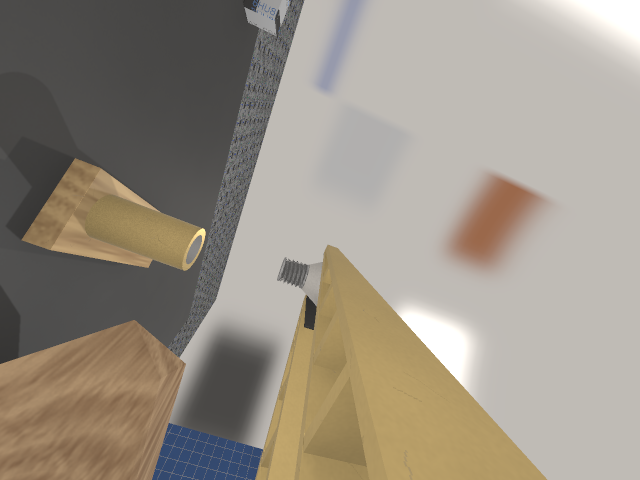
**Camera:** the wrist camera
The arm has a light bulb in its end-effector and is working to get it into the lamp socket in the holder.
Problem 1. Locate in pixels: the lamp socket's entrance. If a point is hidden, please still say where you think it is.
[194, 249]

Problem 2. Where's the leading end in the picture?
[280, 268]

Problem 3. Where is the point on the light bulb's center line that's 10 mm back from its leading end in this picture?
[301, 275]

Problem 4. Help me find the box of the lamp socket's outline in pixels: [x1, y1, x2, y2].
[186, 235, 202, 264]

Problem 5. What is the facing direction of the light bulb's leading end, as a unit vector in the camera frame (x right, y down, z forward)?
[-0.93, -0.33, -0.15]

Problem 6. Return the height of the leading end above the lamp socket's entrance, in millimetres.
36

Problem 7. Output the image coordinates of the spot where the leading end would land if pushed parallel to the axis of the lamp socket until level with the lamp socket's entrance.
[205, 240]

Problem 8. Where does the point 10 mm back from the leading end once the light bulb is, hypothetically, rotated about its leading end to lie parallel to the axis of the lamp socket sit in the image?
[301, 276]

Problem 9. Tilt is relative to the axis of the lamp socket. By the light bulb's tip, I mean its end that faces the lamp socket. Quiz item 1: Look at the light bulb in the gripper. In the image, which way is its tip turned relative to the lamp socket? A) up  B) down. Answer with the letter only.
B

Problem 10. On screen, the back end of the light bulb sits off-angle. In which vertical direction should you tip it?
Down

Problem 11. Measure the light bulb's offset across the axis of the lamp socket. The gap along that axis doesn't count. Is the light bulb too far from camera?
Yes

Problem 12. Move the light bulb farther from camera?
No
